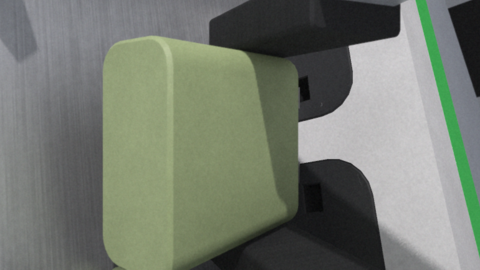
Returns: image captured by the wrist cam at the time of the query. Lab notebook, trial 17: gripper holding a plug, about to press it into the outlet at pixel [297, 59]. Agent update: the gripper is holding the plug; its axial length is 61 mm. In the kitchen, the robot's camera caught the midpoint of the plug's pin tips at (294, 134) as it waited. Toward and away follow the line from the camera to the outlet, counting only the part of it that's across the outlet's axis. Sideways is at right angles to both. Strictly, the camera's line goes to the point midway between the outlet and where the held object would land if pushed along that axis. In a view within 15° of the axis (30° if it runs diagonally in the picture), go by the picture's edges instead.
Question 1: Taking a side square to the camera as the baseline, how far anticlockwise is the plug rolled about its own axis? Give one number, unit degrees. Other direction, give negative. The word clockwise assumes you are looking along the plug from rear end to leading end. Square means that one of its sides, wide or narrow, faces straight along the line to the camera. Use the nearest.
-10
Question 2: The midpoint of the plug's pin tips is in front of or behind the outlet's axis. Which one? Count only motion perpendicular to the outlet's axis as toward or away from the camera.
in front
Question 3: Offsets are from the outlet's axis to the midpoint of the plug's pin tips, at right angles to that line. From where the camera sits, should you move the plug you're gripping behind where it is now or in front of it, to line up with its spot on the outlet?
Behind
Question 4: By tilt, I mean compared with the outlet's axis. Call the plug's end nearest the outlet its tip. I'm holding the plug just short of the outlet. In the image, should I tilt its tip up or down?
Down
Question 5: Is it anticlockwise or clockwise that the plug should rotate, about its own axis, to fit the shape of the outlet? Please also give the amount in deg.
anticlockwise, 15 degrees
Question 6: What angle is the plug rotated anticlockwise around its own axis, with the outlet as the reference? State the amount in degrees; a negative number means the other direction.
-15
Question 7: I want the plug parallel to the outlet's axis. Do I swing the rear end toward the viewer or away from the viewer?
away
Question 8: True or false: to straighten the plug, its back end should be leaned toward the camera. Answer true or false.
false
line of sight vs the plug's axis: 28 degrees
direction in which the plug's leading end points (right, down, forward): [0.66, 0.00, 0.75]
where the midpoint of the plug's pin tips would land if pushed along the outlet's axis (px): (301, 136)
